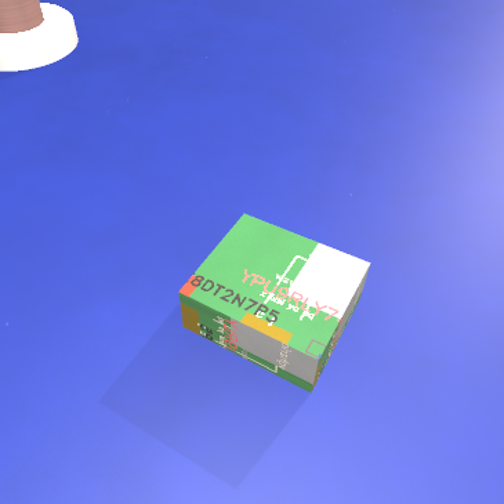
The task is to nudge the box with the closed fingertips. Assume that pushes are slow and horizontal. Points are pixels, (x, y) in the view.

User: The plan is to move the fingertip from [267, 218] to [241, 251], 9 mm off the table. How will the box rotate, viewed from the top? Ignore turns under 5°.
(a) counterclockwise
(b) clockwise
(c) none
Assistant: a
